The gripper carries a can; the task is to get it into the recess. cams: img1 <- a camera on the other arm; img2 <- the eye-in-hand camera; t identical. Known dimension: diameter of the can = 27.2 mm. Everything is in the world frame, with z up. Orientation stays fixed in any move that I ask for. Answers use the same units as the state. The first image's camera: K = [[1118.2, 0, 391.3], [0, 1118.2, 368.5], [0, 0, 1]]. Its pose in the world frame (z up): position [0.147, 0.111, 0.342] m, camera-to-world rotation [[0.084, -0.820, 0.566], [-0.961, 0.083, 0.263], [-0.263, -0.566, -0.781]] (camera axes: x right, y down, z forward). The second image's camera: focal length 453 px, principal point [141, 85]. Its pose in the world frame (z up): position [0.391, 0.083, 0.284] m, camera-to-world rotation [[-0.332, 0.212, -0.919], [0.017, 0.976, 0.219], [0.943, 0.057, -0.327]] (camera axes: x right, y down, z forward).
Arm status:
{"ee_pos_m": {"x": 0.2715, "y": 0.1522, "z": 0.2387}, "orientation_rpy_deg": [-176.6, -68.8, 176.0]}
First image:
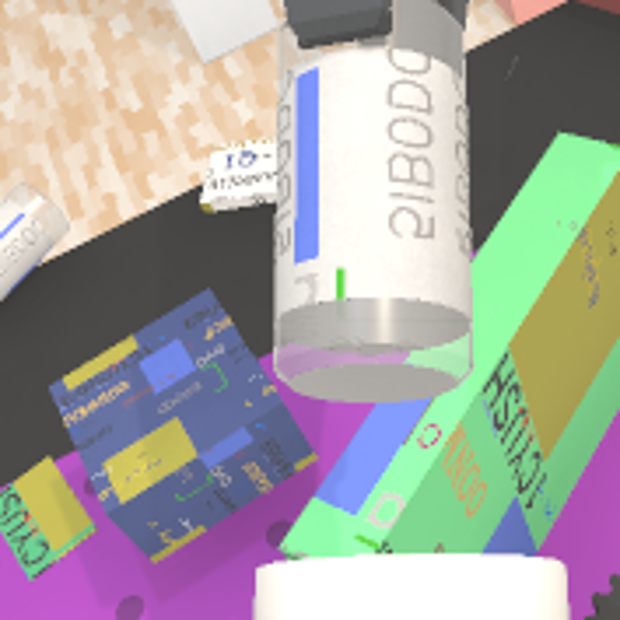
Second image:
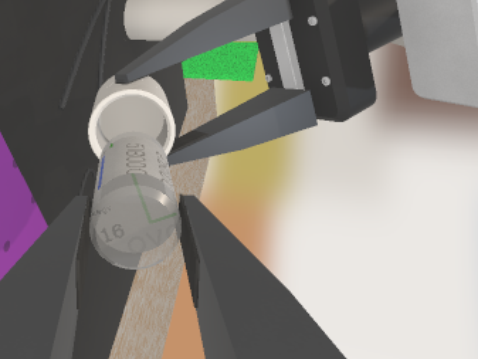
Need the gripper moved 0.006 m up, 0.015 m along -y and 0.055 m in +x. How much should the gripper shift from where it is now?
{"x": 0.0550, "y": -0.0150, "z": 0.0060}
